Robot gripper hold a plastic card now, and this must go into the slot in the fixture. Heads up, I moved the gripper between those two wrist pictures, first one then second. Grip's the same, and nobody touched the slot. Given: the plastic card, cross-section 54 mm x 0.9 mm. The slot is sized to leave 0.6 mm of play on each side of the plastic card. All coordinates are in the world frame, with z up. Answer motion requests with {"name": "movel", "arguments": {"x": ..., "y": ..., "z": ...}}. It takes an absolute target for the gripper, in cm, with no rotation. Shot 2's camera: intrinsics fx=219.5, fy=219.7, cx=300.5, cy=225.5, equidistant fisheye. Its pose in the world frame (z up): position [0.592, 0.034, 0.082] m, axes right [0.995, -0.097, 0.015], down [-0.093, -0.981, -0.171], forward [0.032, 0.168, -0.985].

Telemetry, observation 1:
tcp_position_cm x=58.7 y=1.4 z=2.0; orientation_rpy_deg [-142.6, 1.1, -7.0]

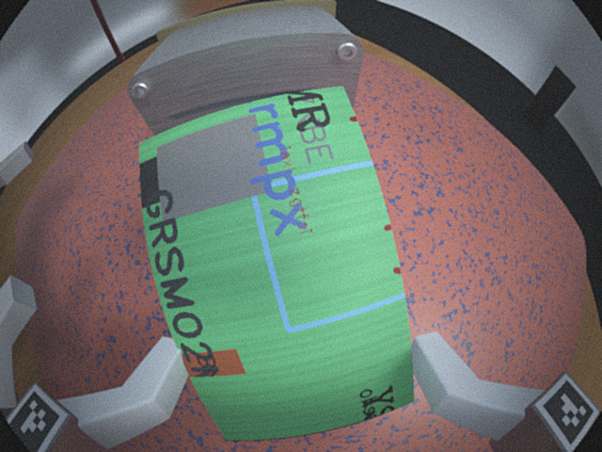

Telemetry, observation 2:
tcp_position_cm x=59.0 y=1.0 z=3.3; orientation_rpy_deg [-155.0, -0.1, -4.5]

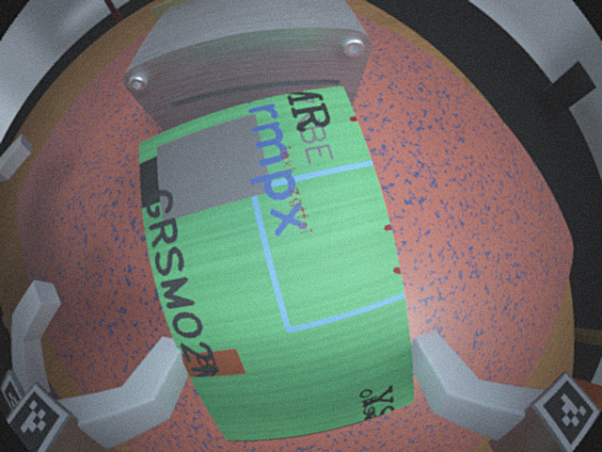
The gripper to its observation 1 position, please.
{"name": "movel", "arguments": {"x": 58.7, "y": 1.4, "z": 2.0}}
